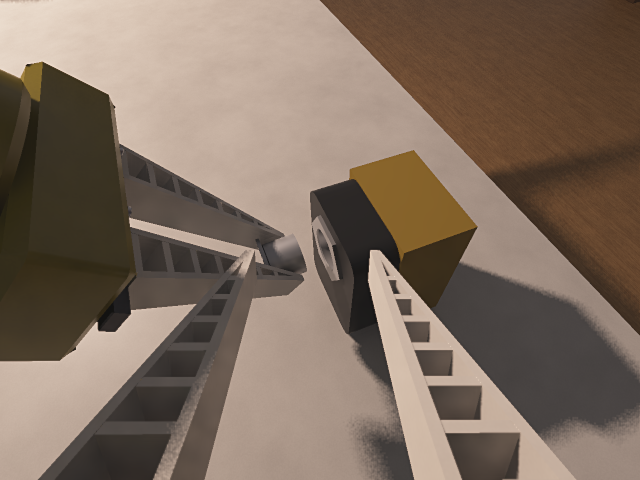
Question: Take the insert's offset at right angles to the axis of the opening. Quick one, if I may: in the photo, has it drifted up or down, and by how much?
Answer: Up, 3 mm
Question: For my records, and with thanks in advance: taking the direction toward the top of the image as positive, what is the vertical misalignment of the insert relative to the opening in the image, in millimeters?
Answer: +3 mm
